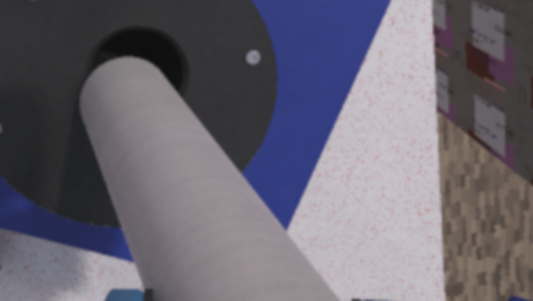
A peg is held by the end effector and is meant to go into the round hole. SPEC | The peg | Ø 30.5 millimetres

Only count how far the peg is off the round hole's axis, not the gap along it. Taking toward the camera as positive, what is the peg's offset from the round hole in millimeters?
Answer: -6 mm
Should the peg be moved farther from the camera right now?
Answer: No
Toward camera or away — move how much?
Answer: 6 mm toward the camera.
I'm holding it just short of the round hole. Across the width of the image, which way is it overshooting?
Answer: To the left.
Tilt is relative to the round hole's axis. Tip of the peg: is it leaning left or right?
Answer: Left.
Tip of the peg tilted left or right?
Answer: Left
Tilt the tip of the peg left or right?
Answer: Right
